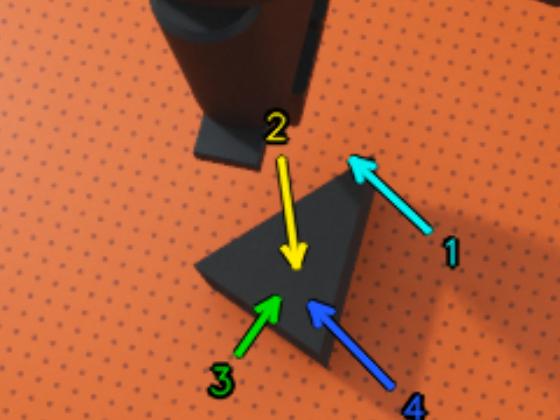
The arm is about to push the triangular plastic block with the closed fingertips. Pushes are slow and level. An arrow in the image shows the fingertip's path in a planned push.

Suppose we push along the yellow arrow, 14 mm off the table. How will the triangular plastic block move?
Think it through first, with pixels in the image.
The push goes from [281, 159] to [296, 265].
In the image, it goes mostly down.
The center of mass is at [300, 267].
The push's line passes through the center of mass.
Pushing down, through the center of mass, slides it with almost no turn.
Answer: It slides along with almost no turn.
